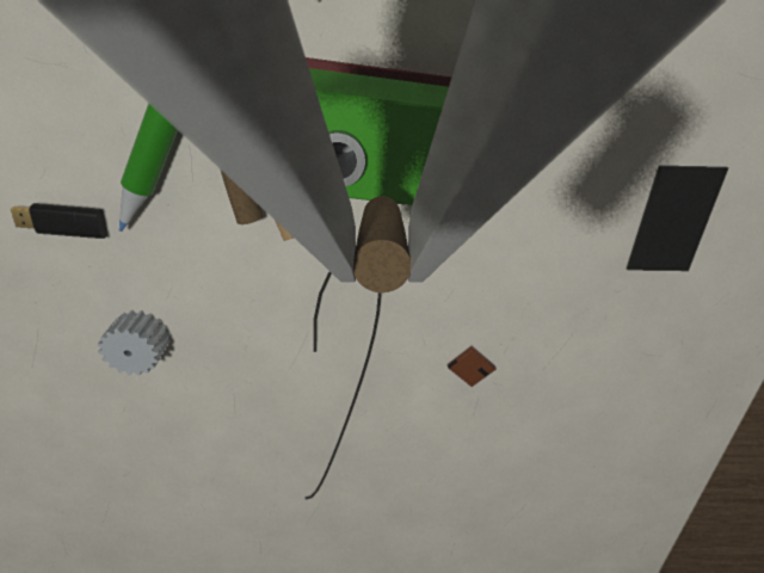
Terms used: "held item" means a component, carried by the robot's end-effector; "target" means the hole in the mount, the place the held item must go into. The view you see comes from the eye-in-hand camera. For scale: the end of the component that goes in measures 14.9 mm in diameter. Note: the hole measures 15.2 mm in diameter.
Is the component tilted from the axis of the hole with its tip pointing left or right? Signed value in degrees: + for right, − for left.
+1.0
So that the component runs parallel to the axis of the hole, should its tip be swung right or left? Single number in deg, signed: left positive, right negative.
+1.0
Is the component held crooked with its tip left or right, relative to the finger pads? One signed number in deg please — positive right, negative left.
0.0
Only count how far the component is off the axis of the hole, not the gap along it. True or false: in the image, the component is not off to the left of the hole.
True
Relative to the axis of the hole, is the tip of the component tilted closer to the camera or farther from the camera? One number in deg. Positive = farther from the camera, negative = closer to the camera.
+2.2
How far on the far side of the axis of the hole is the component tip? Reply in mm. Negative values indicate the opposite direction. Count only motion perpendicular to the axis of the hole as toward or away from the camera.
+6.8
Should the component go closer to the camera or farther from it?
Closer
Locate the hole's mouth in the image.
(338, 161)
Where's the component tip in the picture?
(381, 214)
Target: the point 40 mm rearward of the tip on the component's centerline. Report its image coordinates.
(381, 262)
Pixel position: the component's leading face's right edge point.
(400, 216)
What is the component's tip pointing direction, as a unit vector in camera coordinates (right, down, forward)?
[0.00, -0.47, 0.88]
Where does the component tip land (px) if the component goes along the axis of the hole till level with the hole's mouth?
(380, 182)
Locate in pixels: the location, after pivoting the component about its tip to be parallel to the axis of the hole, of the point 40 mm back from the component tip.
(383, 268)
